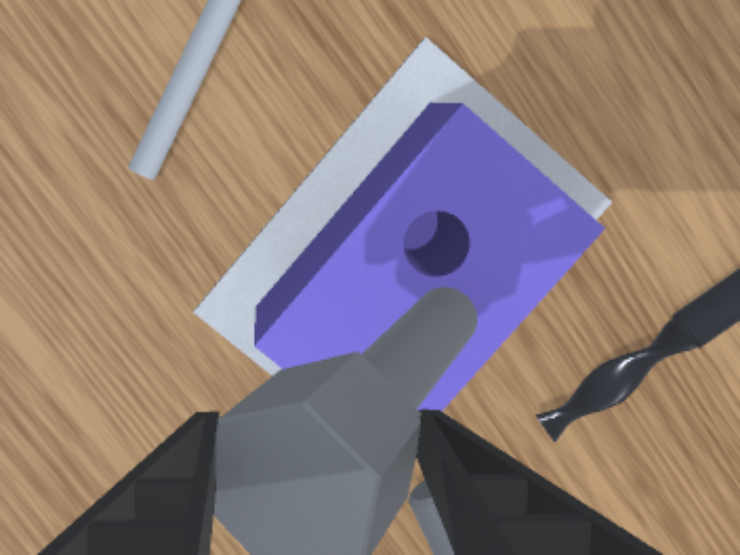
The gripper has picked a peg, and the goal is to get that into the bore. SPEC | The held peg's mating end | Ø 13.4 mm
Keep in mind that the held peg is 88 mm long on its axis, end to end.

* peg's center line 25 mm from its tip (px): (416, 350)
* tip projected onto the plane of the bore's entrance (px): (437, 304)
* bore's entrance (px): (436, 243)
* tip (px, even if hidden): (447, 315)
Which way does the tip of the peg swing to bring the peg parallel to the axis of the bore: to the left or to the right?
left
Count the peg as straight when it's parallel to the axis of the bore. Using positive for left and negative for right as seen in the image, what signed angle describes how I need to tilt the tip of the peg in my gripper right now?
25.0°
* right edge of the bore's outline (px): (469, 243)
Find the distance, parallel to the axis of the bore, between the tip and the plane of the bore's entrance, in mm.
Can't tell exactly from nearly end-on: probably 3 to 25 mm. A look from the side would settle it.
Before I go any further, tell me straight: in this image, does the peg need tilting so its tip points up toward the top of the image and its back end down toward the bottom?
No
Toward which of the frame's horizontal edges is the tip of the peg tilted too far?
Toward the top edge
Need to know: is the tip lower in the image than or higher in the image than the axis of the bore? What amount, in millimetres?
14 mm lower
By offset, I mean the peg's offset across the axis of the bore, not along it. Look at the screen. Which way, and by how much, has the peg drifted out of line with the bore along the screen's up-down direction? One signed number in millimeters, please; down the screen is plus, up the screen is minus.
+14 mm
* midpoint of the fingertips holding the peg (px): (317, 432)
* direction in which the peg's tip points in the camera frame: [0.40, -0.20, 0.90]
